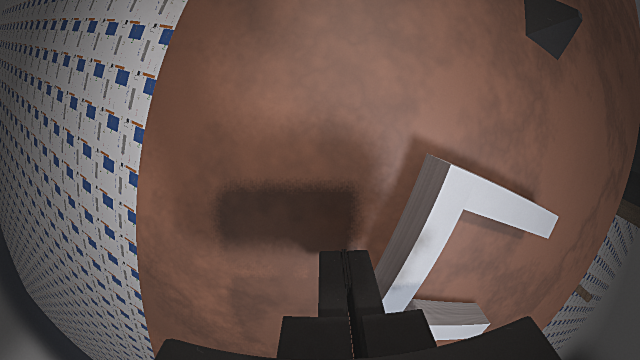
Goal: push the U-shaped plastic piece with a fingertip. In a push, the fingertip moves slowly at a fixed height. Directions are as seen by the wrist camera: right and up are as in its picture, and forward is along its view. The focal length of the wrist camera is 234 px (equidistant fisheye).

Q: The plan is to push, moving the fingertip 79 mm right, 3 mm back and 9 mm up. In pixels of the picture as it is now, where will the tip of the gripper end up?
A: (478, 240)

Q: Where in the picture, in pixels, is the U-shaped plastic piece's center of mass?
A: (451, 267)

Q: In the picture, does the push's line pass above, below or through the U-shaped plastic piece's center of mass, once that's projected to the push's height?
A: Above it

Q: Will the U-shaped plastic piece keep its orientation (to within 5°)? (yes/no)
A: no

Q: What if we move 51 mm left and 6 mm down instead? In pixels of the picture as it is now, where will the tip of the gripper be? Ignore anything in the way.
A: (246, 273)

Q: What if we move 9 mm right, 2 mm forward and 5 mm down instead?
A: (360, 271)

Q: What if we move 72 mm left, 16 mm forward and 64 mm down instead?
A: (232, 335)
